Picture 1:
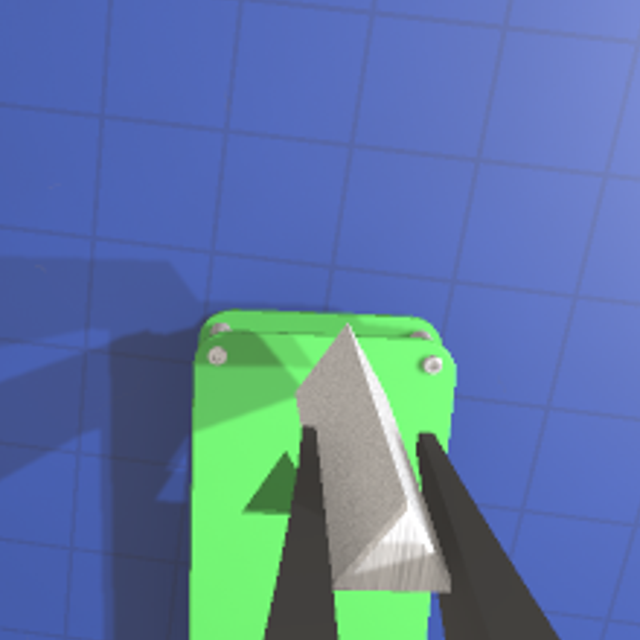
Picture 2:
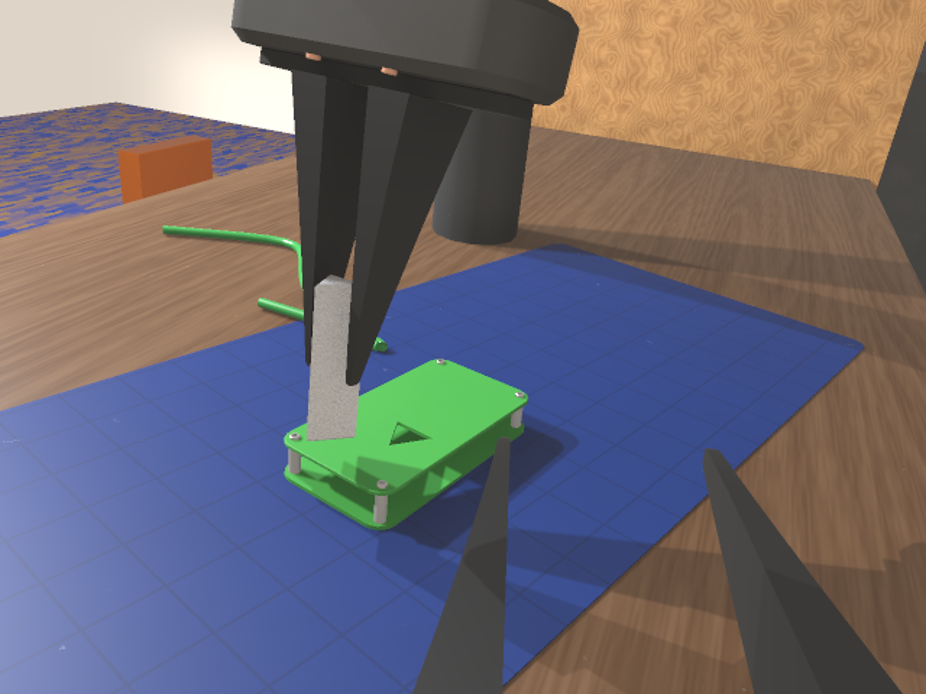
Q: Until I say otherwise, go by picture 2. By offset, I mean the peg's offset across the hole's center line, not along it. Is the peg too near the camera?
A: Yes

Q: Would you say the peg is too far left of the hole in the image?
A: Yes

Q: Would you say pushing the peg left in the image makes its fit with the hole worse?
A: Yes

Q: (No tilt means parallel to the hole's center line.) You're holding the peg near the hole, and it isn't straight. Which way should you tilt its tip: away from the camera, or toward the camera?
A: away

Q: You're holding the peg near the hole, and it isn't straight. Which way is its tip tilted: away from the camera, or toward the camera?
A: toward

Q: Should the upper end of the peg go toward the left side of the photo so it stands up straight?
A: Yes

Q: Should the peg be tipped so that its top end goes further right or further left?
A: left

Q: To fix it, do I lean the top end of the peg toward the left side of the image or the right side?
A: Left side
